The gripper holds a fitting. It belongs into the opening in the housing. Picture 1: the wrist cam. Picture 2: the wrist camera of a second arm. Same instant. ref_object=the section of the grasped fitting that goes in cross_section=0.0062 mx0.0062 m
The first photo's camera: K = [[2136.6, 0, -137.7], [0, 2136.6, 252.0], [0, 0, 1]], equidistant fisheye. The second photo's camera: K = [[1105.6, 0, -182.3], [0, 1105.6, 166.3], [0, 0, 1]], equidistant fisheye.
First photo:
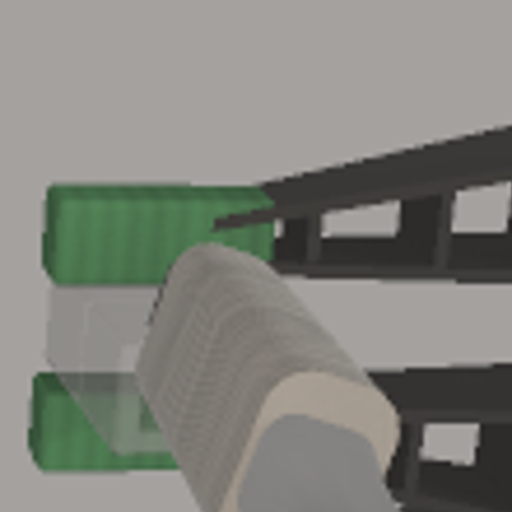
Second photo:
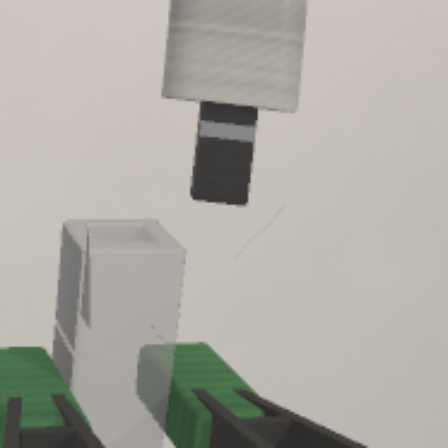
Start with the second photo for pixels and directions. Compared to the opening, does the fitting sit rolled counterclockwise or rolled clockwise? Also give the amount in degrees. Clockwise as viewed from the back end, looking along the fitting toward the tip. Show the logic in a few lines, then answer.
Across its tip, its midline runs from (191, 198) to (244, 204)
Matched to the opening, that would run from (192, 198) to (242, 203)
So it's rolled about 17° clockwise
Answer: clockwise, 17 deg
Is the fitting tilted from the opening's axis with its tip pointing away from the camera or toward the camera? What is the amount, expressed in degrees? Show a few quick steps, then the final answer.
Tip at (217, 201)
10 mm back along its center line: (227, 113)
If it were straight, that would be at (225, 114)
The difference has a component of 3.2 px away from the camera
At about 1.66 px/mm, that's 3.2 / 1.66 = 1.9 mm
Its back end leans asin(1.9 / 10) = 11° that way, so its tip points toward the camera
Answer: toward, 11 deg
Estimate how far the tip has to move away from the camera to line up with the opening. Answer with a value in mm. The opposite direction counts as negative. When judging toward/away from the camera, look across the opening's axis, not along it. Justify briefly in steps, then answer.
The second photo: tip at (217, 201), opening at (123, 232)
The first photo: tip at (188, 302), opening at (174, 399)
Let g be the gap along the axis, d the offset away from the second photo's camera, and s the offset to the right in the second photo
s ≈ 10.3 mm
In the second photo it looks 4.4 mm out along the axis: 0.96 g + 0.29 d - 0.01 s = 4.4
In the first photo it looks -6.1 mm out along the axis: 0.49 g - 0.76 d - 0.42 s = -6.1
Solving: g = 3.3 mm, d = 4.5 mm
Answer: -4.5
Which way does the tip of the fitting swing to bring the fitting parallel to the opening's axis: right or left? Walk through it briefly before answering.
Tip at (217, 201)
10 mm back along its center line: (227, 113)
If it were straight, that would be at (225, 114)
The difference has a component of 2.9 px right
At about 8.78 px/mm, that's 2.9 / 8.78 = 0.3 mm
Its back end leans asin(0.3 / 10) = 2° that way, so its tip points left
Answer: right
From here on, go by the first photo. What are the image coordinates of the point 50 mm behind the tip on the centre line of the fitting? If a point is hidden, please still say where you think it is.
(300, 469)
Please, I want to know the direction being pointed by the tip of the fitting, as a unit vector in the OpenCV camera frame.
[-0.01, -0.22, 0.98]
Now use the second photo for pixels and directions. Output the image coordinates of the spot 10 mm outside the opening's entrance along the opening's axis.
(130, 144)
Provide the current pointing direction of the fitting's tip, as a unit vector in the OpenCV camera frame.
[-0.10, 0.99, 0.07]
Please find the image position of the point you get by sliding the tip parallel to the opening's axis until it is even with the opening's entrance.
(214, 230)
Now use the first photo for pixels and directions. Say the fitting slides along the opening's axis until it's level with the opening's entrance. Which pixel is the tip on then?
(177, 290)
